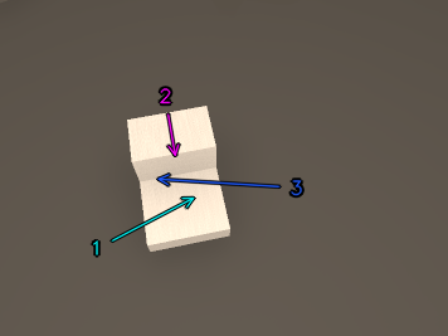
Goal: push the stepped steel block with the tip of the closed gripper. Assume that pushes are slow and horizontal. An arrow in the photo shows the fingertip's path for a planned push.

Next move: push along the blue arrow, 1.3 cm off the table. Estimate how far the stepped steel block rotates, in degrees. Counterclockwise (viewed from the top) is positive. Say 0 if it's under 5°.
-36

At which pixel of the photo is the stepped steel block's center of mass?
[177, 167]

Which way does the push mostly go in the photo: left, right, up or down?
left

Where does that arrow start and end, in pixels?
From [279, 186] to [158, 179]
